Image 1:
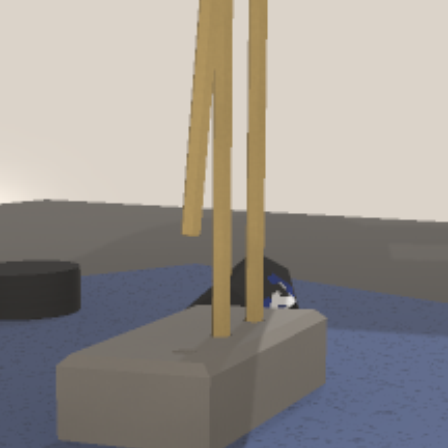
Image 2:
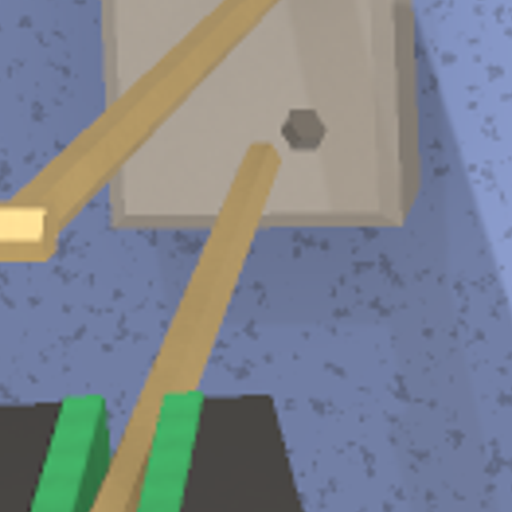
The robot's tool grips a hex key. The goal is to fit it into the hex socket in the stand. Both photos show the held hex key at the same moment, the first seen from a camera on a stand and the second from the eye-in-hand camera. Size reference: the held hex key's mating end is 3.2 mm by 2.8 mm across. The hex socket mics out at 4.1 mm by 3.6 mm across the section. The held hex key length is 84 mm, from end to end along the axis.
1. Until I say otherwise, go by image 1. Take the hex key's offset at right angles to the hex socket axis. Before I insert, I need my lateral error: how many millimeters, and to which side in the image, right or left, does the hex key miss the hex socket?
1.0 mm, right
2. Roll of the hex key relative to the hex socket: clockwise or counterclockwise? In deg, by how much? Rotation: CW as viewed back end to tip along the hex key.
0°
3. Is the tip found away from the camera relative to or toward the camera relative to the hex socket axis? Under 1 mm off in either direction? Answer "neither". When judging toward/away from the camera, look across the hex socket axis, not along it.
away
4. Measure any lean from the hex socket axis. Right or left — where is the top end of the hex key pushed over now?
It is pushed over to the right.
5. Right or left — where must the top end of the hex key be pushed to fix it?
It must be pushed to the left.
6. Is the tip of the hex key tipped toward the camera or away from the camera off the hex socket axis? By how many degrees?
2° away
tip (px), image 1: [190, 235]
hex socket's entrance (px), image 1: [184, 351]
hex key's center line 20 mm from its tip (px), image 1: [201, 101]
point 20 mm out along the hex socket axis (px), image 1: [183, 223]
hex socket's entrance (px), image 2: [303, 130]
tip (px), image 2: [262, 159]
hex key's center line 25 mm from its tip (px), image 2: [221, 260]
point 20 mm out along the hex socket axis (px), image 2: [257, 196]
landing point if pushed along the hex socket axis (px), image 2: [303, 103]
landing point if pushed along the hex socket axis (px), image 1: [190, 349]
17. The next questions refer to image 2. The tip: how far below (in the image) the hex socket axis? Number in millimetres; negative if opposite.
-2.3
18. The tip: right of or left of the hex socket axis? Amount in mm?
0.0 mm
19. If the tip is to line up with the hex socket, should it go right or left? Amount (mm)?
0.0 mm
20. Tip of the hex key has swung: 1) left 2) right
1
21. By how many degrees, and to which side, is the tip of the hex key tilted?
5° to the left
